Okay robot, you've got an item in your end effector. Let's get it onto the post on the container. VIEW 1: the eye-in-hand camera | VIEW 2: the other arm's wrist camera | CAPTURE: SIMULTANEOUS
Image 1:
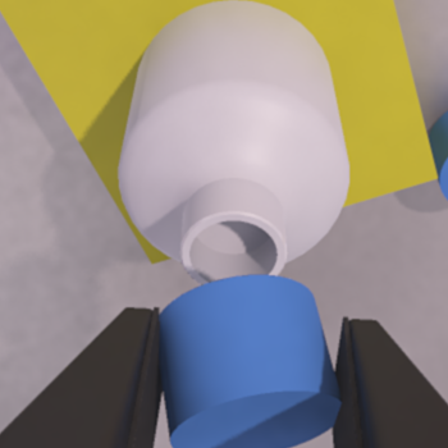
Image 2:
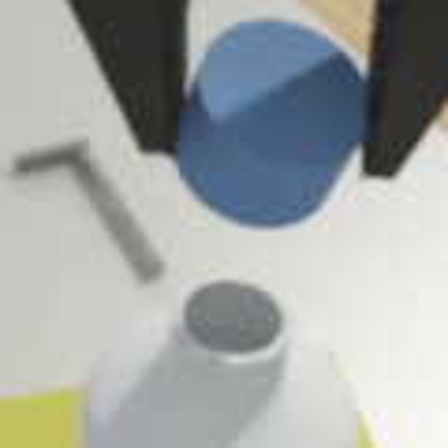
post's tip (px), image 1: [233, 255]
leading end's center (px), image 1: [235, 317]
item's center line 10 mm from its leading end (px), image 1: [247, 376]
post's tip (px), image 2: [232, 316]
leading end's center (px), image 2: [253, 157]
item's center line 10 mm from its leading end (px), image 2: [271, 121]
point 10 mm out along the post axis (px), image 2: [238, 271]
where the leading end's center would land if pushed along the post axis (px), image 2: [238, 278]
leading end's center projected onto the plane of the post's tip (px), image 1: [235, 217]

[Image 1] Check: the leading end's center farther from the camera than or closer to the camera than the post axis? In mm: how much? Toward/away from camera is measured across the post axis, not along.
9 mm closer

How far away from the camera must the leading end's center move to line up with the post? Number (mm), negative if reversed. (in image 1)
9

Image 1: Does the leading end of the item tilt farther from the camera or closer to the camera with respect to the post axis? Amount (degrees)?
17° closer

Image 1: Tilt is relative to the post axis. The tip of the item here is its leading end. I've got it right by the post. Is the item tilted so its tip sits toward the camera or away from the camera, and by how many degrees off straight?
Tip toward the camera, 17°
